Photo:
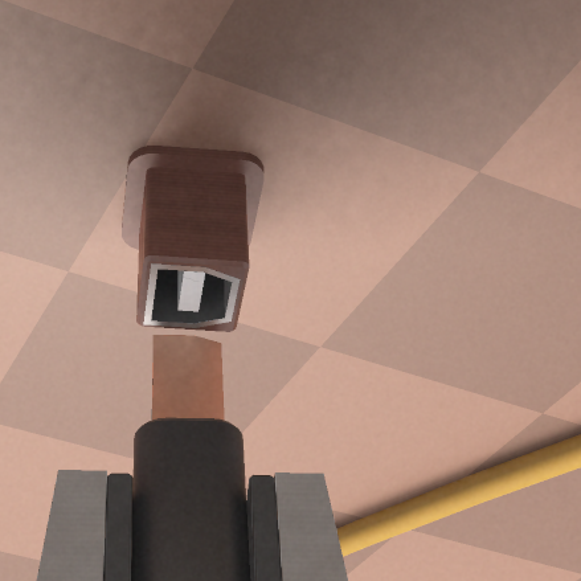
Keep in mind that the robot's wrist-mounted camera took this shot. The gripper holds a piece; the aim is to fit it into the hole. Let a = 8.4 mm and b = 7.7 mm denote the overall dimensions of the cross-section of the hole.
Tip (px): (186, 357)
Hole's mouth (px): (191, 297)
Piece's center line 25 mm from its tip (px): (189, 562)
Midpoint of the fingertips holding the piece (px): (188, 512)
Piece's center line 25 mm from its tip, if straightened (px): (186, 567)
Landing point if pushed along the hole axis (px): (186, 348)

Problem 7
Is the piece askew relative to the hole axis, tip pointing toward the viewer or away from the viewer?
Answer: Away

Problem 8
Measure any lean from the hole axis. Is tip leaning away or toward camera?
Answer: away

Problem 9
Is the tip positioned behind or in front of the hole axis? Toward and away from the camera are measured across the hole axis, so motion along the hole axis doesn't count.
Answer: Behind

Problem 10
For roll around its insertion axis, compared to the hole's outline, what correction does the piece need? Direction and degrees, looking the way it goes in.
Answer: Clockwise 4°

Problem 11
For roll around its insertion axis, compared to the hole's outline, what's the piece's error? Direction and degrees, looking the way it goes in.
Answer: Counterclockwise 4°
